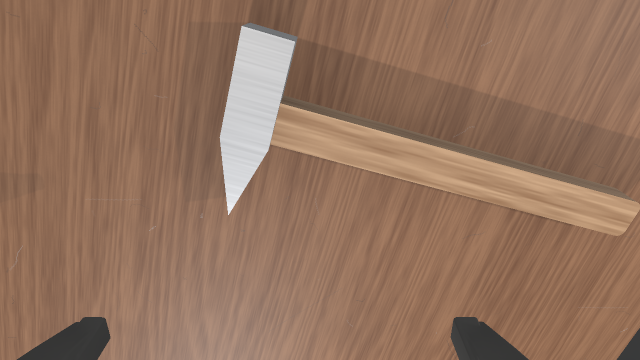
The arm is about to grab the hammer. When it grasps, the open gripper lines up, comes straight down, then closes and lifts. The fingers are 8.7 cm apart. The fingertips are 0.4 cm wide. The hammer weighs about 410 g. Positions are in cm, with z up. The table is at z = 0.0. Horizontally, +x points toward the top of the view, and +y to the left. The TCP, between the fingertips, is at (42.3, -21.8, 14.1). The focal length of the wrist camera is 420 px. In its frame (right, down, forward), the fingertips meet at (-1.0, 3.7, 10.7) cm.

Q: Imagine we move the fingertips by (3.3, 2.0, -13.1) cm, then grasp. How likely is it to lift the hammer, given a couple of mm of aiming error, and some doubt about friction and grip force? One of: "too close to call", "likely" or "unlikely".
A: likely
